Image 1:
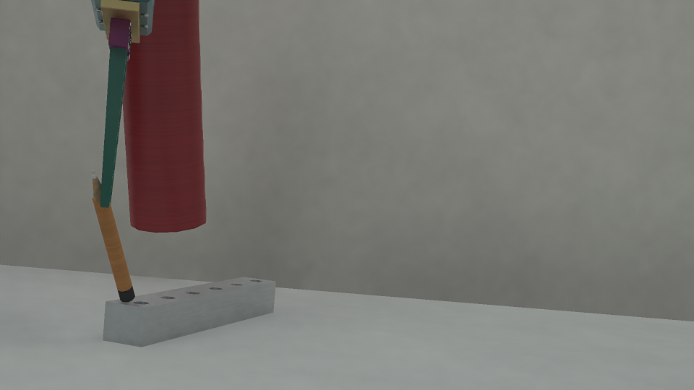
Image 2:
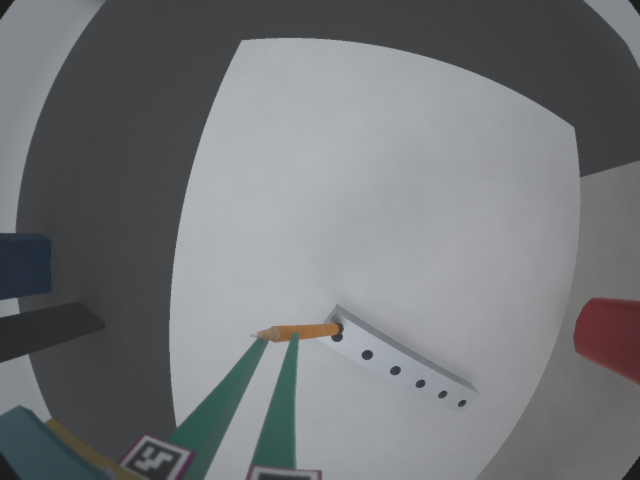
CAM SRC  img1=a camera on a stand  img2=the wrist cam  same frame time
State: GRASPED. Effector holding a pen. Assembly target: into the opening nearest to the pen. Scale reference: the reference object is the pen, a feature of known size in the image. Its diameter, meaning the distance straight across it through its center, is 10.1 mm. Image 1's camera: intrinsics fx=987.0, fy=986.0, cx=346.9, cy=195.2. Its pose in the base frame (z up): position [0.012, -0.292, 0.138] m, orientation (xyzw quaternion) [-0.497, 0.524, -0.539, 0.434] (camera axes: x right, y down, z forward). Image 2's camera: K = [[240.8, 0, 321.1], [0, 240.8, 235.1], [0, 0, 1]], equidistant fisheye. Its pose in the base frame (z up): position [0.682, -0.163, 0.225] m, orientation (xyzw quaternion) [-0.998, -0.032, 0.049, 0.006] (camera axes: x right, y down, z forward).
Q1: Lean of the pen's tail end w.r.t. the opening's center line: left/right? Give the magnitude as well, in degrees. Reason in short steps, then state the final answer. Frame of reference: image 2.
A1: Leading end at [339, 328]
50 mm back along its center line: [304, 332]
If it were straight, that would be at [336, 354]
The difference has a component of 34.4 px left
At about 1.49 px/mm, that's 34.4 / 1.49 = 23.1 mm
Its tail end leans asin(23.1 / 50) = 28° that way, so its leading end points right
Final answer: 28 degrees left
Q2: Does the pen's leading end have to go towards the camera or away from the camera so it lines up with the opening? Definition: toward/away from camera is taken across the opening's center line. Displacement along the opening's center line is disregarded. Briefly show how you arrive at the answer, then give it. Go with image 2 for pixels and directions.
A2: Image 2: leading end at [339, 328], opening at [337, 336]
Image 1: leading end at [127, 298], opening at [141, 302]
Let g be the gap along the axis, d the offset away from image 2's camera, and s the offset to the right in image 2
s ≈ 1.1 mm
In image 2 it looks -7.4 mm out along the axis: 0.39 g + 0.92 d - 0.01 s = -7.4
In image 1 it looks 2.4 mm out along the axis: 0.99 g - 0.01 d + 0.16 s = 2.4
Solving: g = 2.2 mm, d = -8.9 mm
Final answer: Away
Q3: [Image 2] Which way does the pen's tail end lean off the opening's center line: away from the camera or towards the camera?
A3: Towards
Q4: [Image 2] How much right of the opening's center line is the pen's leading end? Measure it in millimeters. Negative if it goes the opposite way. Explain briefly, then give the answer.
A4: Leading end at [339, 328], opening at [337, 336]
Gap along the axis ≈ 2.2 mm
Pushed straight in, it lands at [339, 327]
Its miss has a component of 1.3 px right
Scale that way ≈ 1.15 px/mm
Offset = 1.3 / 1.15 = 1.1 mm
Final answer: 1.1
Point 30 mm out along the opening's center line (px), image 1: [144, 258]
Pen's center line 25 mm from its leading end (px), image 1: [119, 268]
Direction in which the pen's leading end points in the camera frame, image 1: [0.10, 0.85, 0.52]
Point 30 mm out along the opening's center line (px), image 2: [335, 351]
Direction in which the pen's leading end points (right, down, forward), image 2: [0.53, 0.27, 0.81]
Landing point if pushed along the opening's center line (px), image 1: [127, 301]
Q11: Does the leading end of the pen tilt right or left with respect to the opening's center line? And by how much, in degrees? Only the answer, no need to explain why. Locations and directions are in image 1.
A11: 15 degrees right
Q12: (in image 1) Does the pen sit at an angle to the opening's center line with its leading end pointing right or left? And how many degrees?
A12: 15 degrees right
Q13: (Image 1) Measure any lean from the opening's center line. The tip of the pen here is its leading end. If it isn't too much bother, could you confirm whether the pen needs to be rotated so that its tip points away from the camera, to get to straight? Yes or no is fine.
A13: No
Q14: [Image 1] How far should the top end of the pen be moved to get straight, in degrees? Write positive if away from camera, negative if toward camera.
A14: +27°
